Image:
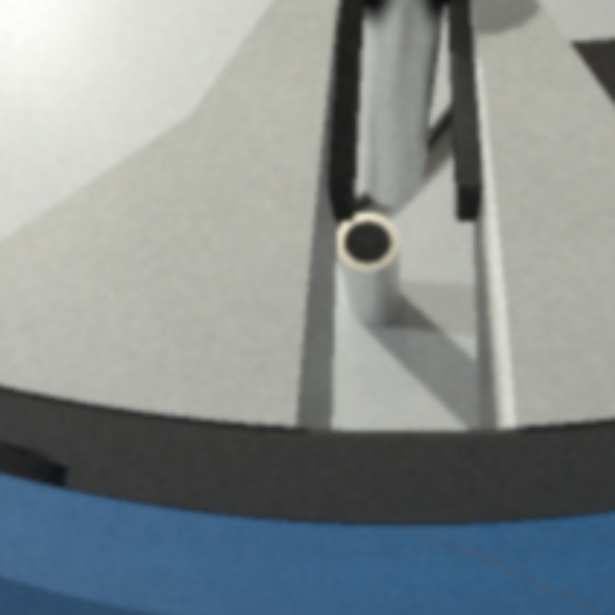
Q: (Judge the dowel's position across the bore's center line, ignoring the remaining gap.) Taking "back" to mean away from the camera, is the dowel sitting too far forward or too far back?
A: too far forward
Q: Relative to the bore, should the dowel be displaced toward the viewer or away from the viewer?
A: Away from the viewer
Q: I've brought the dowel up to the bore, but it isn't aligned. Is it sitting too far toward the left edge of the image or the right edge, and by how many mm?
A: The right edge, 4.6 mm
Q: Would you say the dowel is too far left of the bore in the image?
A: No
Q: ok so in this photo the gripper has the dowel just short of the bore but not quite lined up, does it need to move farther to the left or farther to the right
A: farther to the left
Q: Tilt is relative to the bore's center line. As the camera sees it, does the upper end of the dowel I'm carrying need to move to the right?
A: No
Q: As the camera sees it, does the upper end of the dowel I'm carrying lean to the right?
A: Yes
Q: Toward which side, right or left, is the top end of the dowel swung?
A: right
